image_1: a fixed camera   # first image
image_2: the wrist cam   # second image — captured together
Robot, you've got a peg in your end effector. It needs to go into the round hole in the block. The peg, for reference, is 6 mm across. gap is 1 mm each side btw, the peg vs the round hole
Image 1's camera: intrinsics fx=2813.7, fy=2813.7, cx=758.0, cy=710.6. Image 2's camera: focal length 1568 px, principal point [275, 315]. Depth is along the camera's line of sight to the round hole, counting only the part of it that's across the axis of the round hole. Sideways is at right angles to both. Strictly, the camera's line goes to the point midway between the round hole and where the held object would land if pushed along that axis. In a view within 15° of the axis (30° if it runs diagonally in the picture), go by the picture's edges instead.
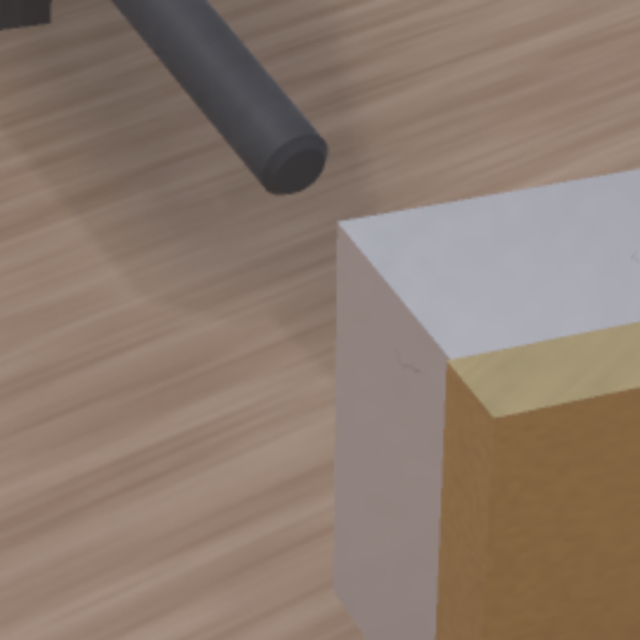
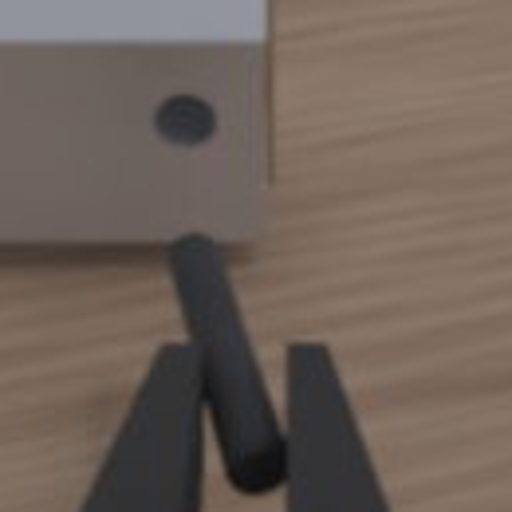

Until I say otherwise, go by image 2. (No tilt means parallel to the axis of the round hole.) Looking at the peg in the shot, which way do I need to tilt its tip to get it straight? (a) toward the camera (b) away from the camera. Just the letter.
a
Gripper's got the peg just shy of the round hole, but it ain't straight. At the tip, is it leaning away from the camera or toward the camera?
Away
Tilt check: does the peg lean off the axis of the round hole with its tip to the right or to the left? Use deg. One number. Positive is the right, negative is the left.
-8.8
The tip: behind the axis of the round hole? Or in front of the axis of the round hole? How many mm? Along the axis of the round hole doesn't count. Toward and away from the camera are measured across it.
0.6 mm in front
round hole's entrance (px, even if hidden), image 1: [465, 342]
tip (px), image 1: [300, 171]
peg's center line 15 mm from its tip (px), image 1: [199, 49]
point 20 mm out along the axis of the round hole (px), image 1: [354, 209]
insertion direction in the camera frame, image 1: [0.49, 0.59, -0.64]
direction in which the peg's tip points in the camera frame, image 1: [0.59, 0.71, -0.38]
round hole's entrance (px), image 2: [185, 121]
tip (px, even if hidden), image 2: [192, 254]
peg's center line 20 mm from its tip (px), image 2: [218, 337]
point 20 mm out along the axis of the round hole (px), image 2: [177, 222]
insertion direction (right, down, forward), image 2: [0.00, -0.67, 0.74]
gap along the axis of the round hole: 26.1 mm
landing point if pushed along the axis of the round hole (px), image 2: [200, 118]
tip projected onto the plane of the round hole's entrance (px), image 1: [441, 342]
